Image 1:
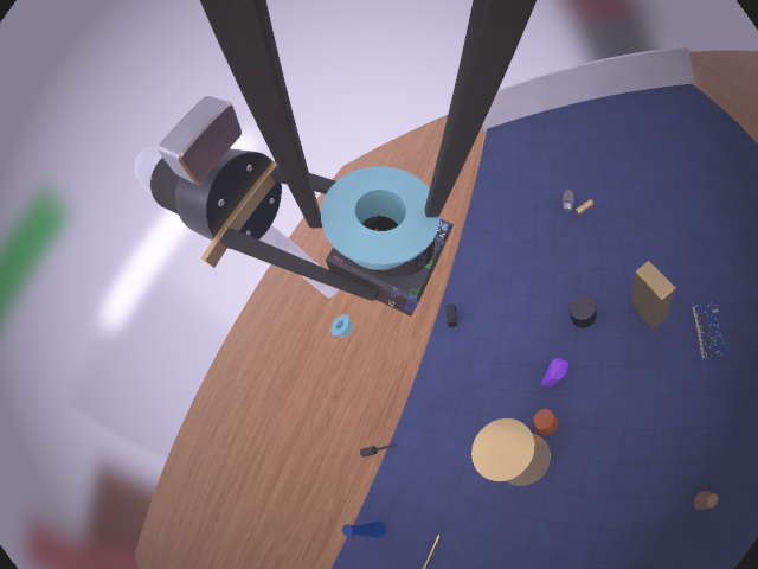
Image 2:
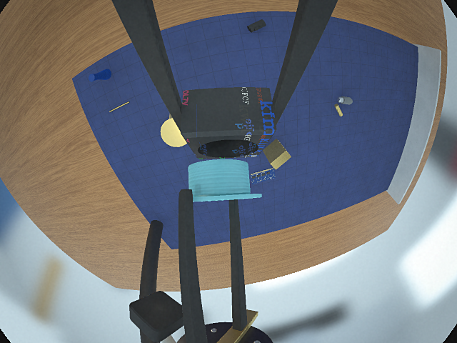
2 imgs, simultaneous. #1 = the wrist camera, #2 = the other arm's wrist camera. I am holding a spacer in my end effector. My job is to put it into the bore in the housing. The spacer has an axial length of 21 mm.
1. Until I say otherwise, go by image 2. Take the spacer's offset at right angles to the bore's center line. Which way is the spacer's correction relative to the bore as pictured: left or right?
Right
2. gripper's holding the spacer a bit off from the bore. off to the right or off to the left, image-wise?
to the left
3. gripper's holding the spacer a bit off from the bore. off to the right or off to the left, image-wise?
to the left
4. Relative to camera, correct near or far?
Far
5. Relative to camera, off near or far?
Near
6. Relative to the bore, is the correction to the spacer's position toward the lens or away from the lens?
Away from the lens
